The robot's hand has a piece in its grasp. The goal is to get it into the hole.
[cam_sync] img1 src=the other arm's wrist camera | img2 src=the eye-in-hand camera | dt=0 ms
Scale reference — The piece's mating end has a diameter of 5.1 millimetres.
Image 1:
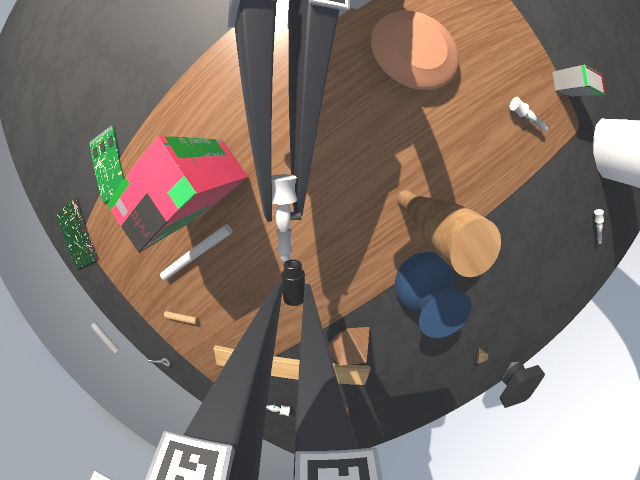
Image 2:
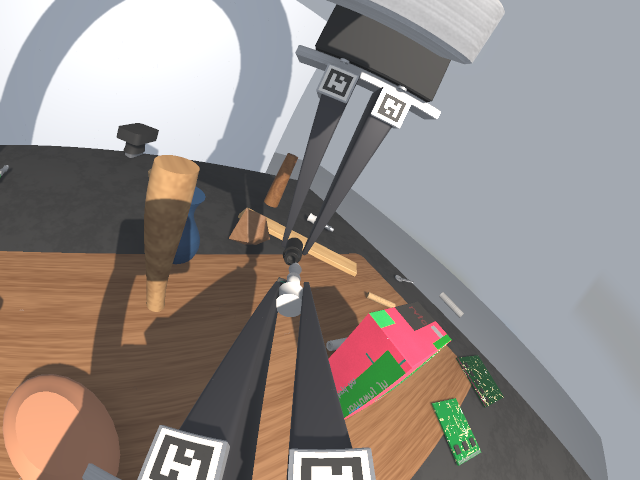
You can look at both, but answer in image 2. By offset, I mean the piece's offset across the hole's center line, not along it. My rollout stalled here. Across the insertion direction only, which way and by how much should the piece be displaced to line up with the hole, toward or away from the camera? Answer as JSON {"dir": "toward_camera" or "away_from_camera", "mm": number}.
{"dir": "toward_camera", "mm": 3.3}
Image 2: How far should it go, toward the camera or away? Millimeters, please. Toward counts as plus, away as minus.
+3.3 mm
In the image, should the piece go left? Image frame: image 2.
Yes
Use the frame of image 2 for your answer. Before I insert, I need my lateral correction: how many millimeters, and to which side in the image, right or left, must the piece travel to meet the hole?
3.5 mm, left
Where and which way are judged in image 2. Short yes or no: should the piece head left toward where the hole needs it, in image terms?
Yes
